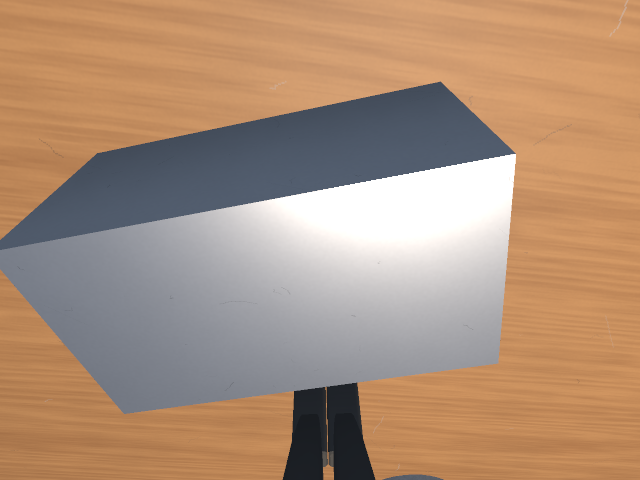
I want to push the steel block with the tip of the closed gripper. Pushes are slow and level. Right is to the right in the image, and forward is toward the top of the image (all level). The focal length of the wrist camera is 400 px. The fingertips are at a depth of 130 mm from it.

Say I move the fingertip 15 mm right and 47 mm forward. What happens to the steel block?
It slides, and turns counterclockwise by about 20° (seen from above).

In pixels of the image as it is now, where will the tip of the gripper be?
[386, 272]

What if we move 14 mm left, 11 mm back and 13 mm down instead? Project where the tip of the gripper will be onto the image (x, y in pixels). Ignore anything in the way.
[287, 373]

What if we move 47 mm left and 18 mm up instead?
[165, 439]

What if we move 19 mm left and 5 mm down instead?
[268, 372]

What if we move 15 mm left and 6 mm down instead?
[279, 369]

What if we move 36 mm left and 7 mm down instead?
[217, 368]
